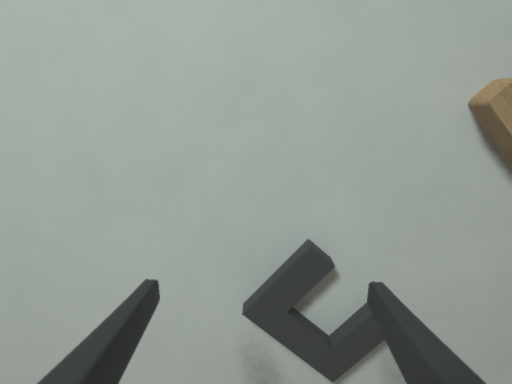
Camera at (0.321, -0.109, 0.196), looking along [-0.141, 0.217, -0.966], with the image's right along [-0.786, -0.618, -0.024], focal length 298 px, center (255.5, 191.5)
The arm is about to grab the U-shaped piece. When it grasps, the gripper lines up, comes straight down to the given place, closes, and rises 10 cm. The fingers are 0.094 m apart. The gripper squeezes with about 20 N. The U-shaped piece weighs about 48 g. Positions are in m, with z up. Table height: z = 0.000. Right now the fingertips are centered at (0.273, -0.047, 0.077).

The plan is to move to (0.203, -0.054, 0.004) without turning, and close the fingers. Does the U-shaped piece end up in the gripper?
No.

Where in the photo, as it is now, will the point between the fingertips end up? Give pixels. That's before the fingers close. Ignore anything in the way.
(345, 279)

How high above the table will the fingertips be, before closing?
0.004 m

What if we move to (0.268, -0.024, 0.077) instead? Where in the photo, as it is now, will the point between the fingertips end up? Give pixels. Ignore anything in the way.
(240, 331)

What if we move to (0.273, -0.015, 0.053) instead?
(226, 305)

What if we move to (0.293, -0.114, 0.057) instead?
(319, 143)

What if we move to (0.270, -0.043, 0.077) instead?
(262, 301)
